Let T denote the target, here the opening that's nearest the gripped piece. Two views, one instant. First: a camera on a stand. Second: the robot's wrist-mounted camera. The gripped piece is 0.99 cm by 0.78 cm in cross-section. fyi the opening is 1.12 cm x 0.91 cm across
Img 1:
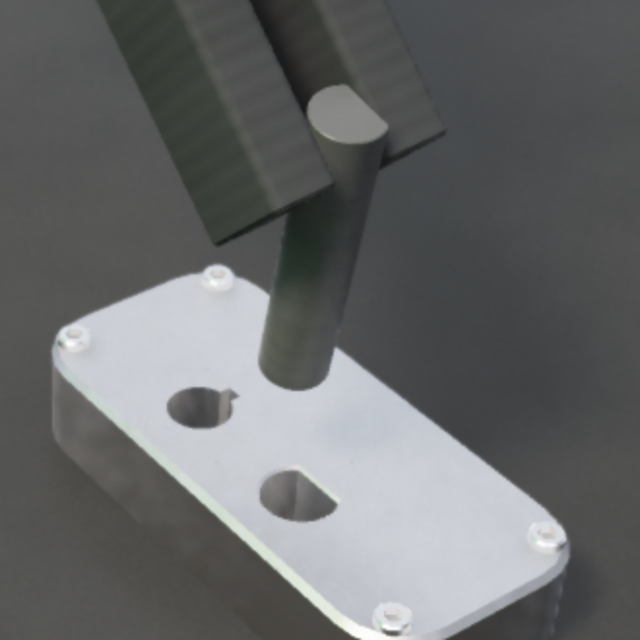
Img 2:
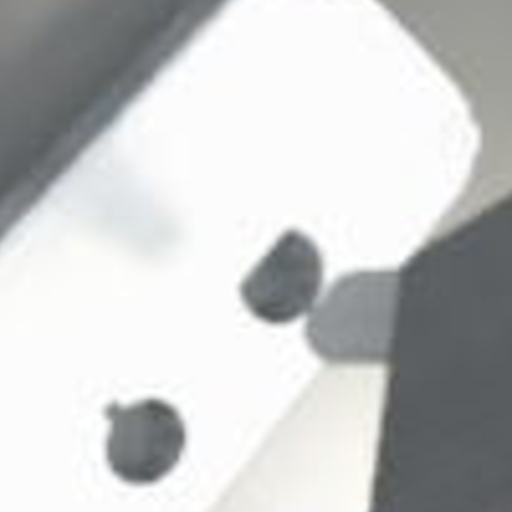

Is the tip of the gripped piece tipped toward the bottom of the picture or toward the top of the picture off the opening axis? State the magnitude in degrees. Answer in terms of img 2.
Down, 9°
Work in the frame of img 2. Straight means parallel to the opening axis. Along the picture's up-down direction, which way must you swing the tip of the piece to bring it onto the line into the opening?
Upward
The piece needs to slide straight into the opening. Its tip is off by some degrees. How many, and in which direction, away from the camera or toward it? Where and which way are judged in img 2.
10 degrees, toward the camera.
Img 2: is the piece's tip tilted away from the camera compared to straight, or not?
no
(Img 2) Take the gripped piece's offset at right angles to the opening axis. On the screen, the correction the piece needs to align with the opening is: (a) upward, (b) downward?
(a) upward
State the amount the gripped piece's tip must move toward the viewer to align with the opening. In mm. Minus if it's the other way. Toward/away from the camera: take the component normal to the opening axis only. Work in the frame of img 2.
-1.8
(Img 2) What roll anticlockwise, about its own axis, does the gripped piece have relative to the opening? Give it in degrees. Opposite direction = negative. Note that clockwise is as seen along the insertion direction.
-1
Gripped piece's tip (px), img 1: (293, 363)
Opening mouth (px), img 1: (299, 493)
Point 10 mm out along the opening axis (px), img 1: (304, 438)
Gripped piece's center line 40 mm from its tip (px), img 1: (341, 150)
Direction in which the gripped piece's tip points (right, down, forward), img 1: [-0.05, 0.59, 0.80]
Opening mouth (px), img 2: (282, 275)
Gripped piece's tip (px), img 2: (335, 316)
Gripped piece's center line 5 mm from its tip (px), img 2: (363, 315)
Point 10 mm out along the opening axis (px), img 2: (316, 282)
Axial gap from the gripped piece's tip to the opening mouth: 20.8 mm
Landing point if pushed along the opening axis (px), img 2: (262, 299)
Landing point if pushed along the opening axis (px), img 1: (283, 479)
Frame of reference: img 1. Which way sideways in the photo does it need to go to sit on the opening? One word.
right
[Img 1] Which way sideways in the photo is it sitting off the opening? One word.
left
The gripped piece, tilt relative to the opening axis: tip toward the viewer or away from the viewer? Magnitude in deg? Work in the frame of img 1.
Away, 12°
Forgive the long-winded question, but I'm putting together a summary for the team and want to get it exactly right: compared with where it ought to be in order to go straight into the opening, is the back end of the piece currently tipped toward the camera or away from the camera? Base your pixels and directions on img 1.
Toward
